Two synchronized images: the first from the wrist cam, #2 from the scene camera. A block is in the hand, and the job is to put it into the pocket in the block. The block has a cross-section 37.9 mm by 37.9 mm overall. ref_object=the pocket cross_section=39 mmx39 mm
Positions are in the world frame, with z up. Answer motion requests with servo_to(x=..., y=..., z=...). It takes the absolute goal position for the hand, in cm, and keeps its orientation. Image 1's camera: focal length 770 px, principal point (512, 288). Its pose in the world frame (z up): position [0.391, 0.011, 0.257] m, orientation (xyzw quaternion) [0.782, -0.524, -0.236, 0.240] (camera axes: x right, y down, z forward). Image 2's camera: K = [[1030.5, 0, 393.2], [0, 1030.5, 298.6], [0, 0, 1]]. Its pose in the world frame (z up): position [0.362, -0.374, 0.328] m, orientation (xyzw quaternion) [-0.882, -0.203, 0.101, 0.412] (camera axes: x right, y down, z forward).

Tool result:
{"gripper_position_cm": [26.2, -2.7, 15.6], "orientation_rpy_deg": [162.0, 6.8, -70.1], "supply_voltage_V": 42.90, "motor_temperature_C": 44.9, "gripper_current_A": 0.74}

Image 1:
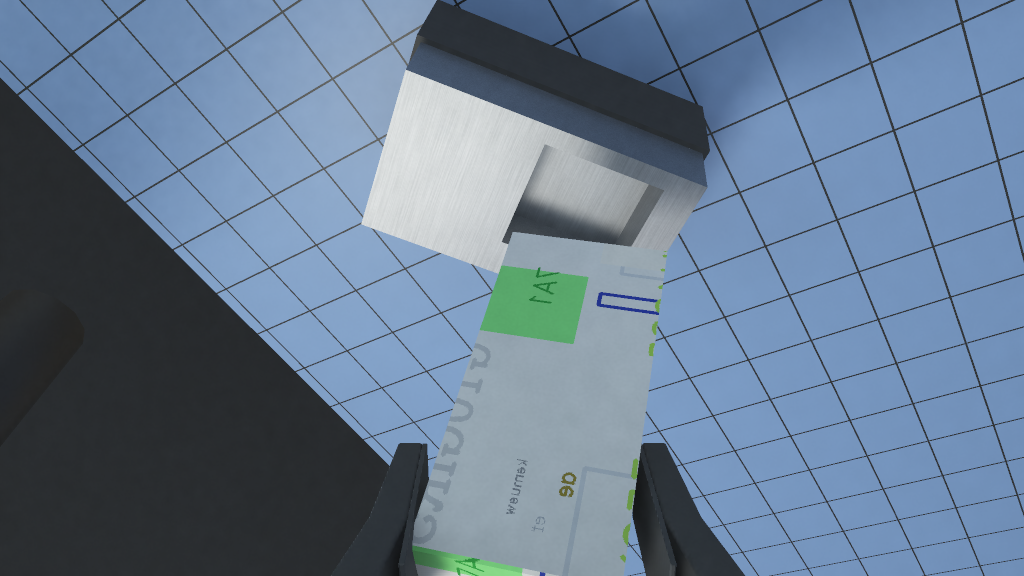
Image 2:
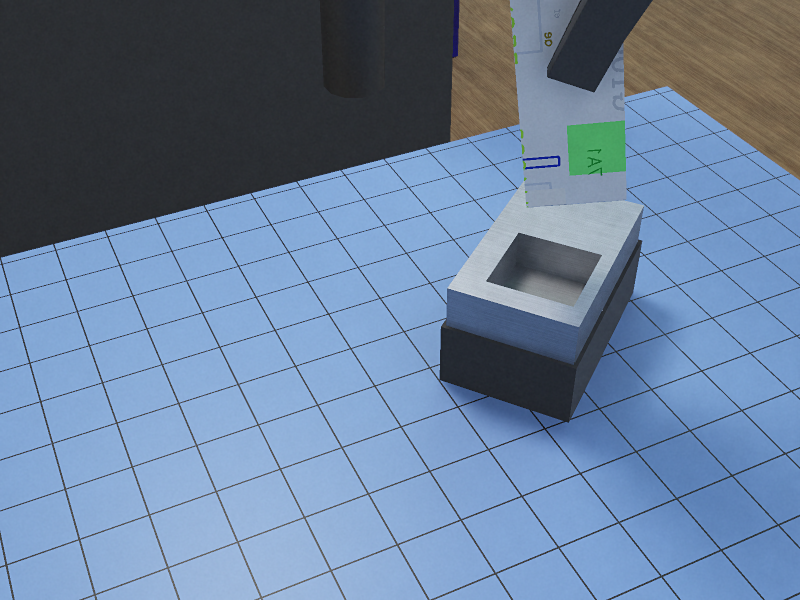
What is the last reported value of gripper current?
0.74 A
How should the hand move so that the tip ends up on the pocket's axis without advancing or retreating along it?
servo_to(x=25.4, y=-2.6, z=15.6)
